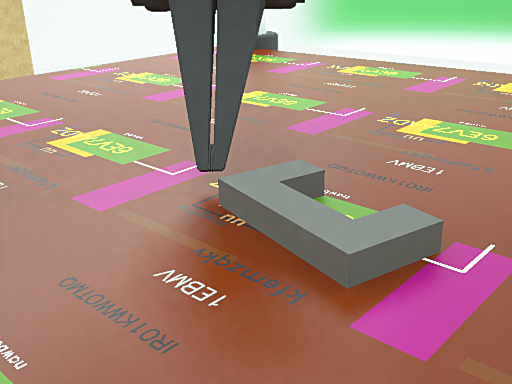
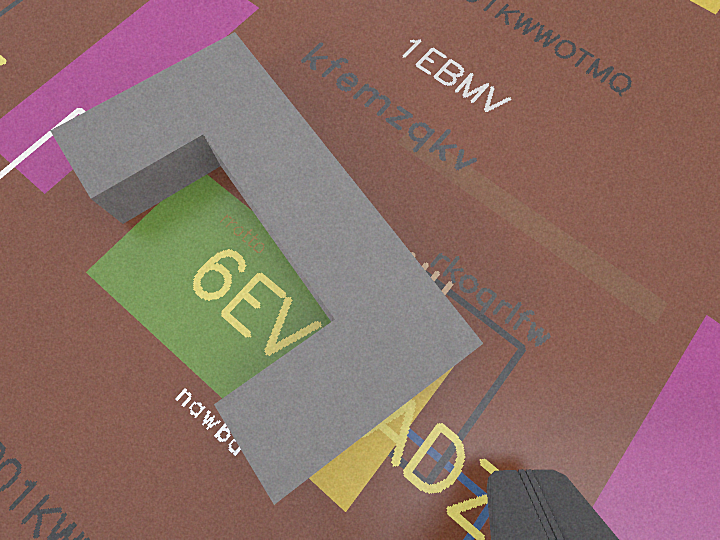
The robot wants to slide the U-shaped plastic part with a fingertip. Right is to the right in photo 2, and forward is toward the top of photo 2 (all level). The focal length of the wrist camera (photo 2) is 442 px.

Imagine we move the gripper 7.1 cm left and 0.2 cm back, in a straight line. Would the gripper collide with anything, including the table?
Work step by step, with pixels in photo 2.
Path of the gripper's tip: (523, 476) to (182, 486)
Height above the table: 1.0 cm to 1.0 cm
After 3.8 cm, a finger hits the U-shaped plastic part at (300, 482).
Answer: Yes
